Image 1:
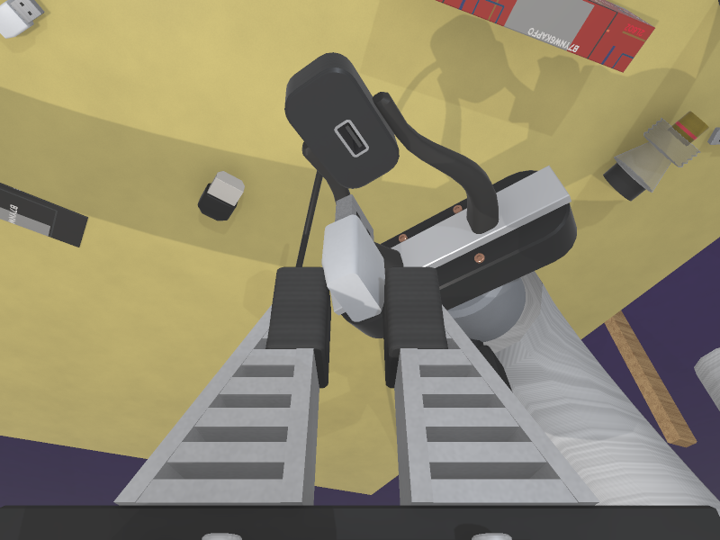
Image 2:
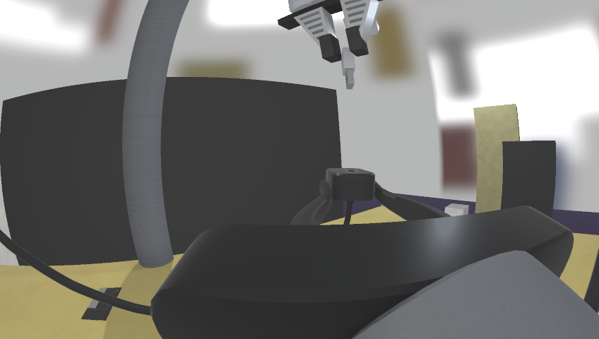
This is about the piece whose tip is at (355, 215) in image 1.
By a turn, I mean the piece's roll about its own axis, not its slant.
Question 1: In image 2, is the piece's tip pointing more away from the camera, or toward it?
Toward

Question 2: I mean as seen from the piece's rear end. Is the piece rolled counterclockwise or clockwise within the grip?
Counterclockwise

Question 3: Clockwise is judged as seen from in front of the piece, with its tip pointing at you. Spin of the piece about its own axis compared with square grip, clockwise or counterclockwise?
Clockwise

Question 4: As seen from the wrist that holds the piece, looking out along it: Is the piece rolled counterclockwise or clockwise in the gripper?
Counterclockwise
